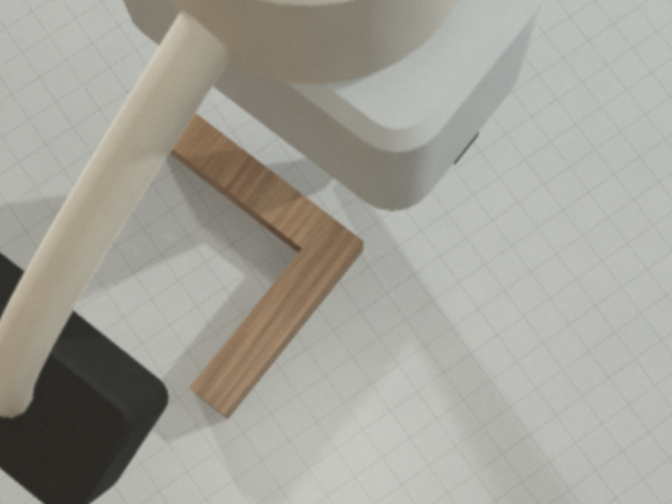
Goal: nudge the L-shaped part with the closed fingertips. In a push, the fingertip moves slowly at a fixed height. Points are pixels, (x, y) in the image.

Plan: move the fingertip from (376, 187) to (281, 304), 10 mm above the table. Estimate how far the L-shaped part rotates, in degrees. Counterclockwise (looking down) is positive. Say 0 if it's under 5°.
-31
